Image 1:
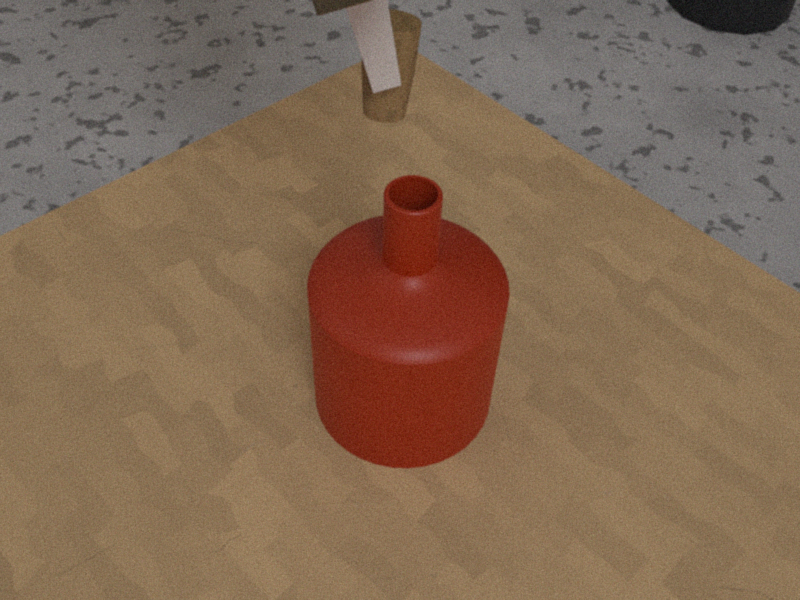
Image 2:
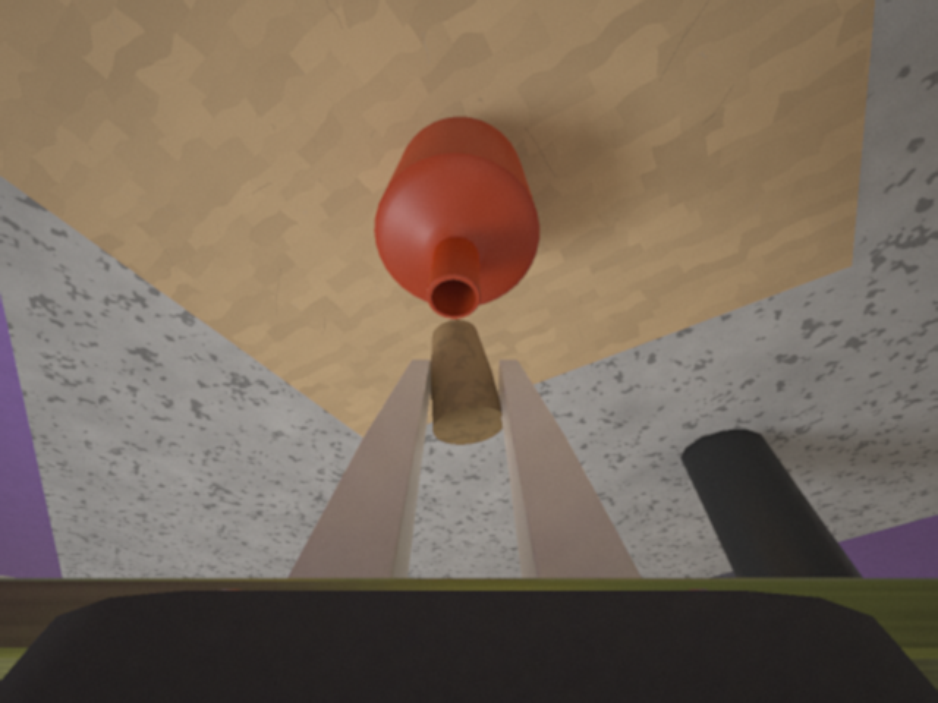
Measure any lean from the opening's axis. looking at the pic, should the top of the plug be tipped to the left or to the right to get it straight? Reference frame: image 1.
left

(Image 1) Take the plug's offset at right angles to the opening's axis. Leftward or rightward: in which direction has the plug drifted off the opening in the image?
Leftward

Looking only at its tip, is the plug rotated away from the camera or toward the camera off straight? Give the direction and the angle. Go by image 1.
Toward the camera, 9°
